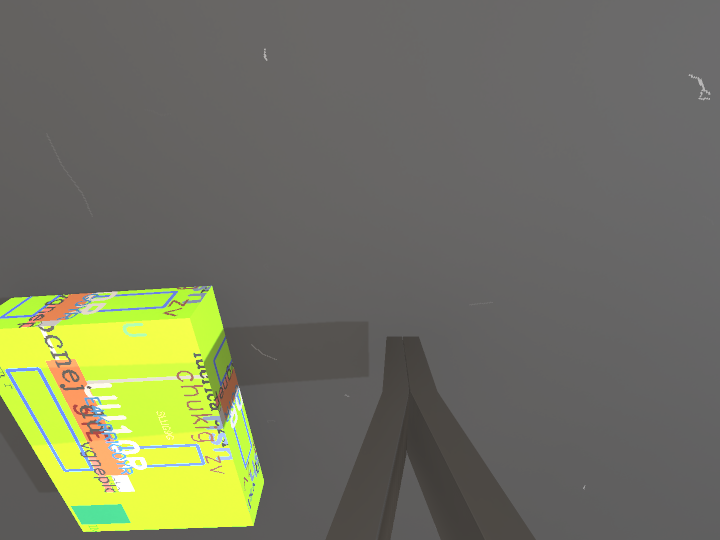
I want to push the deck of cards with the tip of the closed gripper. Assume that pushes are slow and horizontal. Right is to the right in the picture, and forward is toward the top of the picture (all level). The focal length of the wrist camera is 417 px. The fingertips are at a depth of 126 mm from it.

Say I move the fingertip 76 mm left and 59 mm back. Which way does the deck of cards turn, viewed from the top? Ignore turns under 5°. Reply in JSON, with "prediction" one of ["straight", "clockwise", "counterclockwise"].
{"prediction": "clockwise"}
